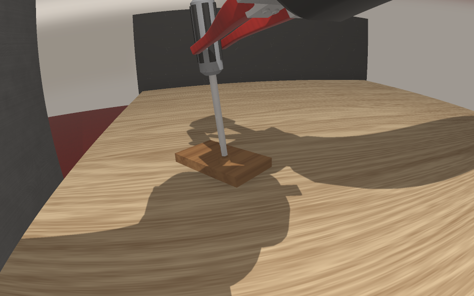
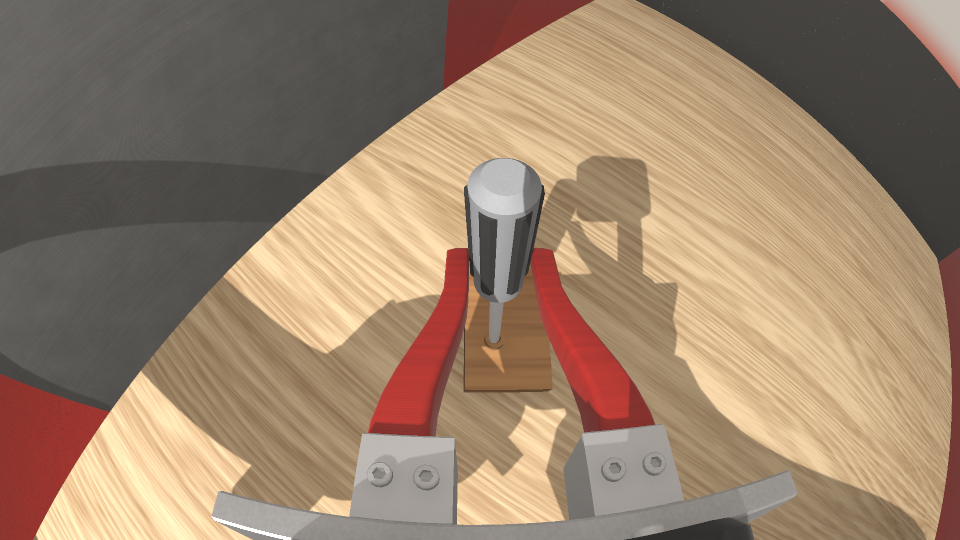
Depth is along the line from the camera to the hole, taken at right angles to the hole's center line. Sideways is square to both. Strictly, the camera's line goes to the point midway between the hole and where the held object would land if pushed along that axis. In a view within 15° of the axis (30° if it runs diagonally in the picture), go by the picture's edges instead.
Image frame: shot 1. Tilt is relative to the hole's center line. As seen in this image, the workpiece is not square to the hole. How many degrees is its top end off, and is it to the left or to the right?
5 degrees, to the left
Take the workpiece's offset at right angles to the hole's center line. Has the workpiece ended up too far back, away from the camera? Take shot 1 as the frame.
No
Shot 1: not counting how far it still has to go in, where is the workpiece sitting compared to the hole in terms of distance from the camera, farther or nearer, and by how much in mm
nearer, 1 mm
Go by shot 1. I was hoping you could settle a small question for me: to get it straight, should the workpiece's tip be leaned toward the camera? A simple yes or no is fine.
Yes
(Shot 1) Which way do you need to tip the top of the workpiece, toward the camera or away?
away
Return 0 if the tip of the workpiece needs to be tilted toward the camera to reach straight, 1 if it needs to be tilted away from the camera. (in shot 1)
0
